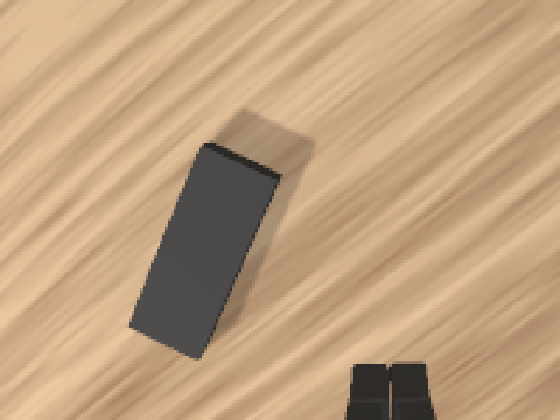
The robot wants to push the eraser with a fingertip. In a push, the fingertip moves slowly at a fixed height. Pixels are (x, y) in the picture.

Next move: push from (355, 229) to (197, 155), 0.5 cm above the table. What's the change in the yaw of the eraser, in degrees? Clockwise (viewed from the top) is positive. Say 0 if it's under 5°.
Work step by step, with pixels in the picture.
In the picture, it goes mostly left.
The center of mass is at (203, 251).
The push's line passes above the center of mass.
Pushing left, above the center of mass, turns it counterclockwise.
Answer: -46
